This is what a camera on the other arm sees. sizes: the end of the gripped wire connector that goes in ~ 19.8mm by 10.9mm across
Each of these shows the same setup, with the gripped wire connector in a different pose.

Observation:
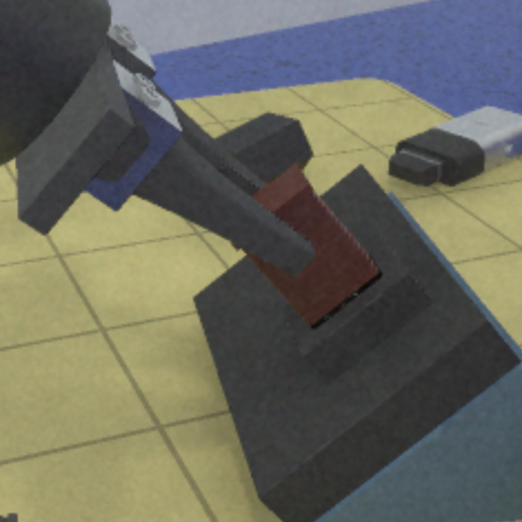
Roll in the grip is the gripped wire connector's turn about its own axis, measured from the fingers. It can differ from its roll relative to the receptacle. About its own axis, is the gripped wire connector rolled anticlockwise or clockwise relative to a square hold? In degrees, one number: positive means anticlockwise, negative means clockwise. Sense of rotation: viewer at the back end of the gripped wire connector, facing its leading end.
0

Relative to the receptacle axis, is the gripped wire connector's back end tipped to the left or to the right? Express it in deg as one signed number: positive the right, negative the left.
0

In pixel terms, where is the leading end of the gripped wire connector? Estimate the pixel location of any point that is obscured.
(338, 288)

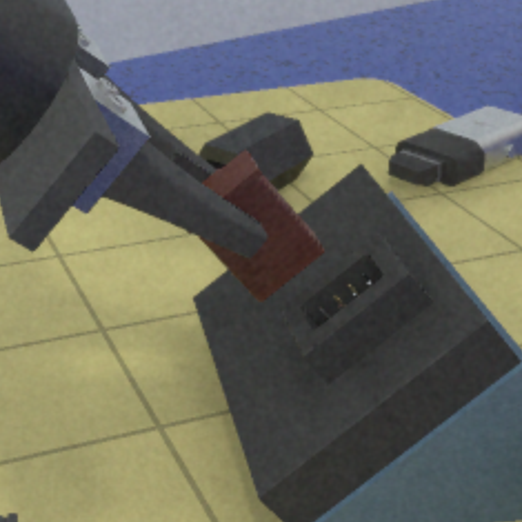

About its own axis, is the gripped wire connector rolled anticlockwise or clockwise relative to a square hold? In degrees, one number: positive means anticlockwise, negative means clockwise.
-2

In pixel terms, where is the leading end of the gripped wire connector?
(287, 267)

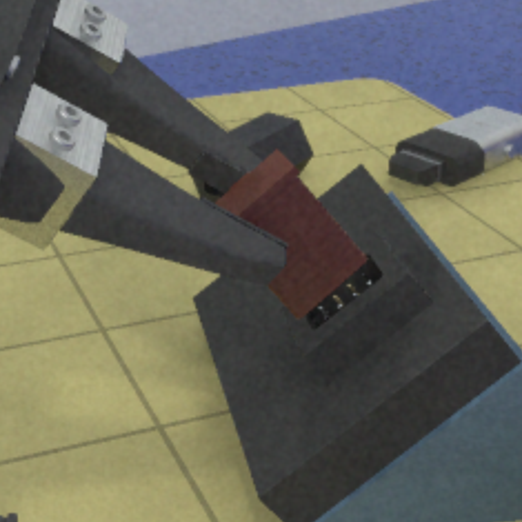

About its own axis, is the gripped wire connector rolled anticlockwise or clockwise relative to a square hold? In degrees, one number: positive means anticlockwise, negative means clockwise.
+23

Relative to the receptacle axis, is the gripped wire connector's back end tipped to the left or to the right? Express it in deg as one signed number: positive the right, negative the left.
0

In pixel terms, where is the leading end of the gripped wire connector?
(325, 280)

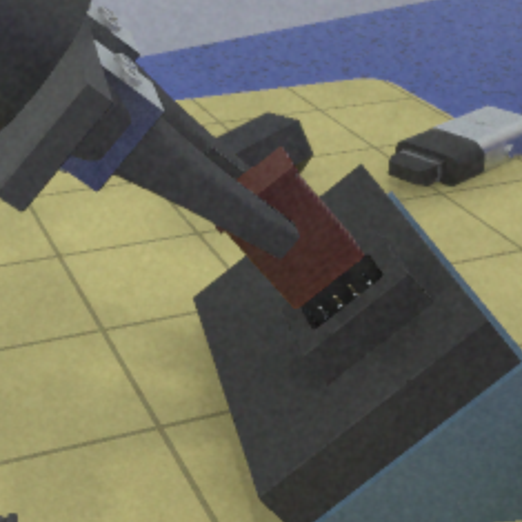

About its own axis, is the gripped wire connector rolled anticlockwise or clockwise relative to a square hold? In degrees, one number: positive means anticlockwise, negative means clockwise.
0

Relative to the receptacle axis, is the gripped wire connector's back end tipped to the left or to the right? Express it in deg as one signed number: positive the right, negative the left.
0

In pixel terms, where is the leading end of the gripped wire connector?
(324, 272)
